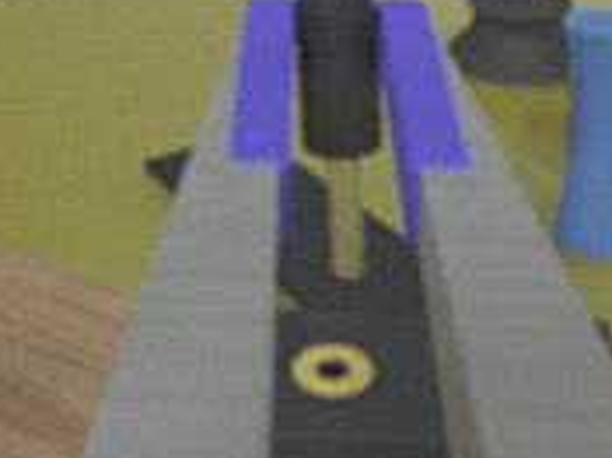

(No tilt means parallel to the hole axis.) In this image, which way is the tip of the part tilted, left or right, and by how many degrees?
Right, 2.5 degrees

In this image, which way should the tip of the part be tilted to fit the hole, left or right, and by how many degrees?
Left, 2.5 degrees

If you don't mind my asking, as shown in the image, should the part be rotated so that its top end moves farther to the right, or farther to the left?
Its top end should move 2.5° farther to the right.

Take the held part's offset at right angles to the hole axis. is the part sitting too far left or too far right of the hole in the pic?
too far right
